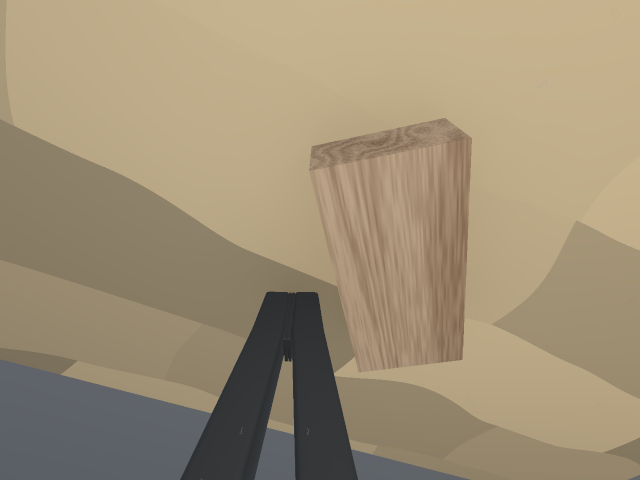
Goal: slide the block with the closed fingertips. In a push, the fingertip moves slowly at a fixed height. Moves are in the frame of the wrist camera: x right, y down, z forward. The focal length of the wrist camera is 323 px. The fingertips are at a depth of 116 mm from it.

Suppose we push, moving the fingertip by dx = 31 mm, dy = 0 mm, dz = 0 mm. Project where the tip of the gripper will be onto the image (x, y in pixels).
[377, 304]

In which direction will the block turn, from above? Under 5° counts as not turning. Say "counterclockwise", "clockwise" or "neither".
counterclockwise

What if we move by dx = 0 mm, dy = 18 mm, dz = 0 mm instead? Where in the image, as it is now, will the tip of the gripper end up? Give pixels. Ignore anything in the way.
[292, 352]
